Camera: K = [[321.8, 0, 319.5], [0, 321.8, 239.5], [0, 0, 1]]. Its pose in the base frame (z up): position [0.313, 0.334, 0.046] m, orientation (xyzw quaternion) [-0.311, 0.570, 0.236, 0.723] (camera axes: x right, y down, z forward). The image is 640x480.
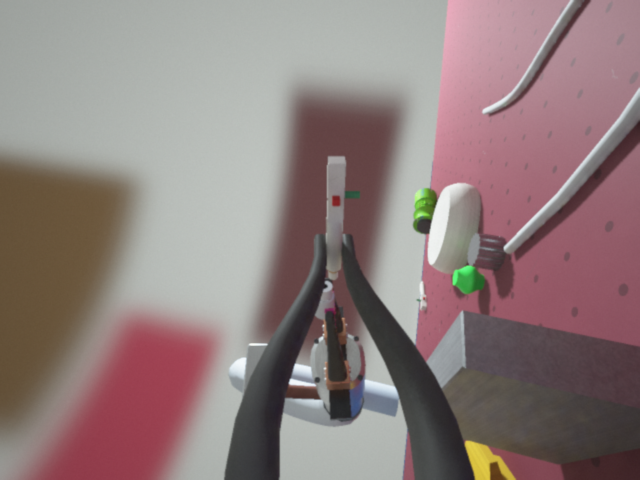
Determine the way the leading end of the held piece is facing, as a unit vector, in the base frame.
[-0.20, 0.98, -0.06]
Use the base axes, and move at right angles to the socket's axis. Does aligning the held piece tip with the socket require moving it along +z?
yes
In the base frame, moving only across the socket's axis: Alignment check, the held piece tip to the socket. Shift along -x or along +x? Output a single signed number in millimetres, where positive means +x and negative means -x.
26.5
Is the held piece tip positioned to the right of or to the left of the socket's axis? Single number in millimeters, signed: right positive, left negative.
4.9
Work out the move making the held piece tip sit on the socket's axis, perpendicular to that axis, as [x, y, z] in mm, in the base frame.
[26.5, 5.5, 10.8]
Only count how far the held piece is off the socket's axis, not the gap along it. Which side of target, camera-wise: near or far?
Near.
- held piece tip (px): (333, 276)
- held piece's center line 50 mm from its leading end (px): (336, 181)
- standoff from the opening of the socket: 33.4 mm
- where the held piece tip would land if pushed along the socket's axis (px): (332, 322)
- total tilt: 1°
